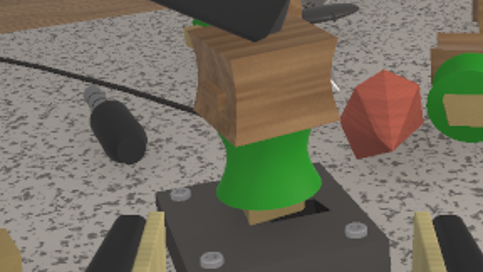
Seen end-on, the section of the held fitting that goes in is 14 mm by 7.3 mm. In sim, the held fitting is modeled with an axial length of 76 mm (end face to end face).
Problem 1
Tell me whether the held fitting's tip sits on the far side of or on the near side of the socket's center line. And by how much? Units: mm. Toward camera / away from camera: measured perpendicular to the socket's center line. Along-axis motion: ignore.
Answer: 0.6 mm to the near side
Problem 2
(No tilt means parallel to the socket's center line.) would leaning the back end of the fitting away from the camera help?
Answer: yes
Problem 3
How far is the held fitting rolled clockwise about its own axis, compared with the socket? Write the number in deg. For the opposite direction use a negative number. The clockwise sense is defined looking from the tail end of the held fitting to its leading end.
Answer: -9.9
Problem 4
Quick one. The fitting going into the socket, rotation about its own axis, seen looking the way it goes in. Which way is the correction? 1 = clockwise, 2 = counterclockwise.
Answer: 1
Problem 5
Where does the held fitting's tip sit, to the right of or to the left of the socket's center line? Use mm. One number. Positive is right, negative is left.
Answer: -6.0
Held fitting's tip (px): (270, 211)
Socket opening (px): (296, 209)
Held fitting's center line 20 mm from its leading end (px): (266, 131)
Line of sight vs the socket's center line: 64.6°
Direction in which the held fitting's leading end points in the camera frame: [0.04, 0.97, 0.25]
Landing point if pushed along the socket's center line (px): (270, 212)
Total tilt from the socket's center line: 3.3°
